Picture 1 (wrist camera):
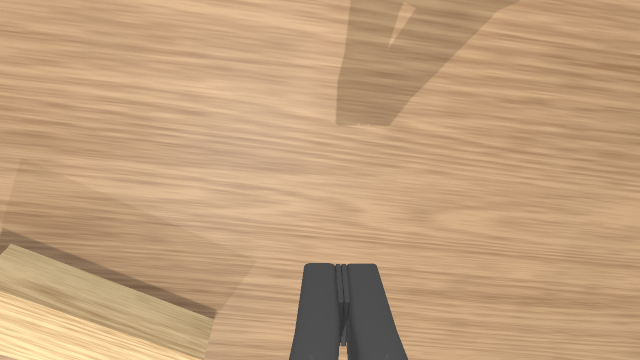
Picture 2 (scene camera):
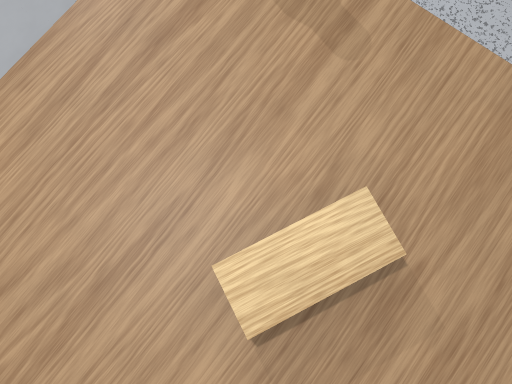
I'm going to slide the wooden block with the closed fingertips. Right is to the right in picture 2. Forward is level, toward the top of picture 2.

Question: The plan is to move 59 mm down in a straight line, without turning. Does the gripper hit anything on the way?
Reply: No.
